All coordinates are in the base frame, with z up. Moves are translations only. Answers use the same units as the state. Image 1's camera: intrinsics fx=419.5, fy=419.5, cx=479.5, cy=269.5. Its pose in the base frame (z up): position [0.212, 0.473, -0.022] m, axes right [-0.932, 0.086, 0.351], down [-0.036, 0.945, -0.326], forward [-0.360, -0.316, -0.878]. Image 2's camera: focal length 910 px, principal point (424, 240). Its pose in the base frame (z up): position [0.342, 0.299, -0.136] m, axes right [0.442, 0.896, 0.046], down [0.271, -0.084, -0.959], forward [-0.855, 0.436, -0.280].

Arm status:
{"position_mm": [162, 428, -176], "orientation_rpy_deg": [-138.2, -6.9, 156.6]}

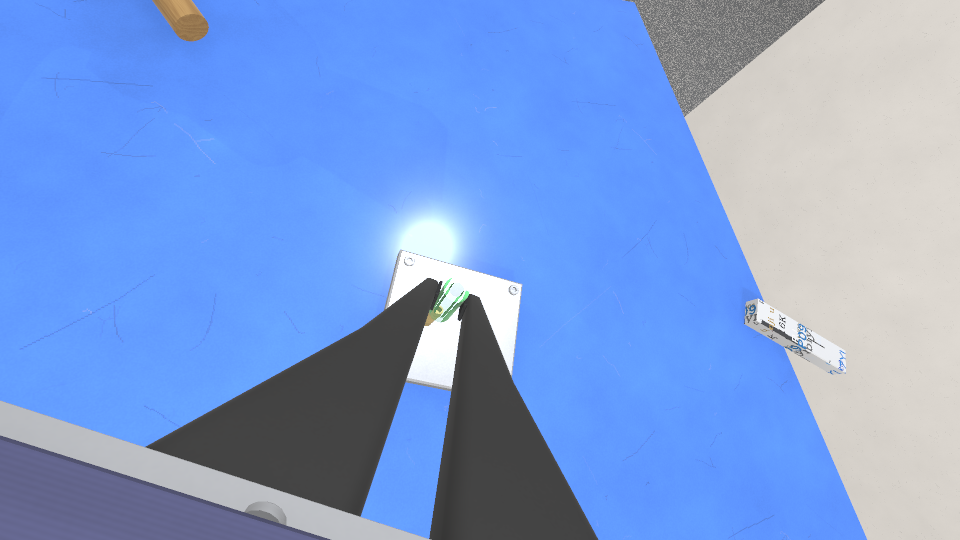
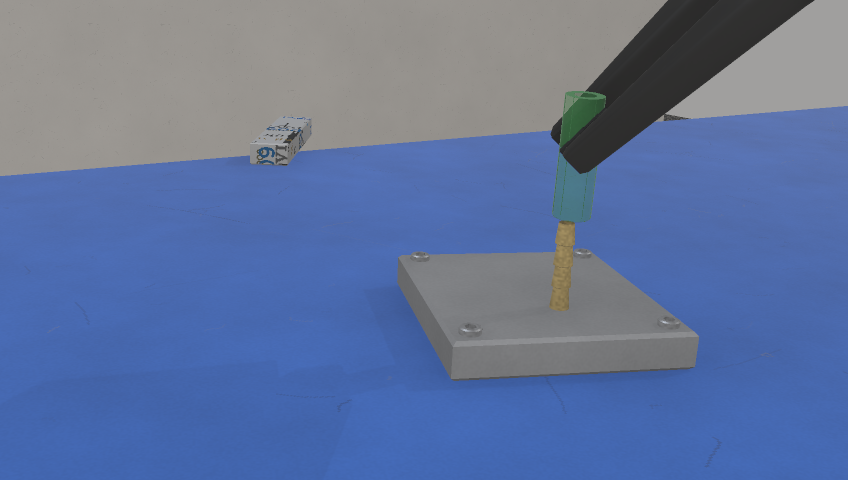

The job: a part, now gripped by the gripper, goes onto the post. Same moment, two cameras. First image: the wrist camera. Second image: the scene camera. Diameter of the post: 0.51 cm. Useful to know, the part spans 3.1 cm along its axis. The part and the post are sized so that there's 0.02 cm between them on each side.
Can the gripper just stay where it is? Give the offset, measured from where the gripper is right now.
[0, 0, 0]
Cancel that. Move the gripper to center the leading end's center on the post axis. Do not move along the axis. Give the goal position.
[162, 427, -176]
